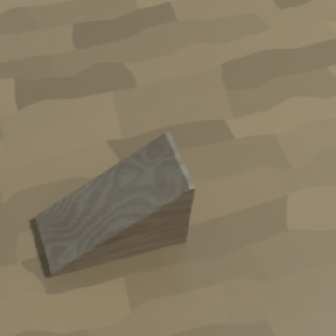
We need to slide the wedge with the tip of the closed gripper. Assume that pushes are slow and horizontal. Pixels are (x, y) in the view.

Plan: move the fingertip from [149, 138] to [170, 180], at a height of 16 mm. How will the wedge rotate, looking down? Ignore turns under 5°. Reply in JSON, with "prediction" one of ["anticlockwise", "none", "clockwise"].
{"prediction": "clockwise"}
